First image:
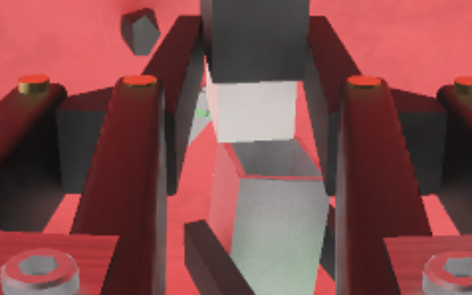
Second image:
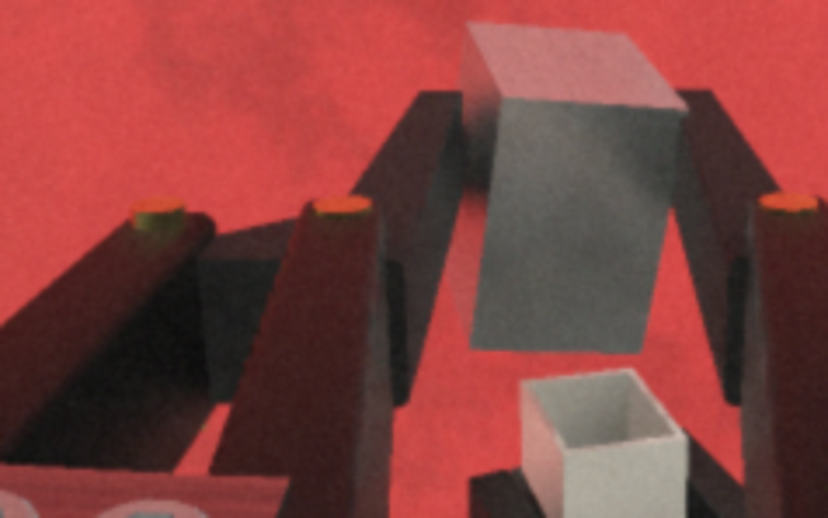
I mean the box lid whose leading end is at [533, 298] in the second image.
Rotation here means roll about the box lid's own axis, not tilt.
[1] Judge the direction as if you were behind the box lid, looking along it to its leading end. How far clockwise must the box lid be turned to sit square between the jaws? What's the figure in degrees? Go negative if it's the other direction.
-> +12
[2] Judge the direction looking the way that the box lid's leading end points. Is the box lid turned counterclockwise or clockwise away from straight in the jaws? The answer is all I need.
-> counterclockwise
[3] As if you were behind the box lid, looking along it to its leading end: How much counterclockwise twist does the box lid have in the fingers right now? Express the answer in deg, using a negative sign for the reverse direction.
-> +12
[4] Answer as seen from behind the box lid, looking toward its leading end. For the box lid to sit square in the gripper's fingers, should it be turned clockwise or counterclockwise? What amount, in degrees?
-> clockwise, 12°
